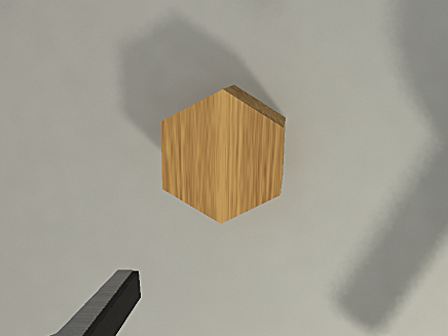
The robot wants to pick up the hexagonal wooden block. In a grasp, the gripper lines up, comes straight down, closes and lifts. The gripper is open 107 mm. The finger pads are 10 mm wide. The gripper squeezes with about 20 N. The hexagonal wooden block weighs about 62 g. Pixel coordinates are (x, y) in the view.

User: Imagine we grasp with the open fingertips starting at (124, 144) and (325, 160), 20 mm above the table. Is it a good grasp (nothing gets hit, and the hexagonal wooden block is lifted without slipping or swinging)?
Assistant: Yes
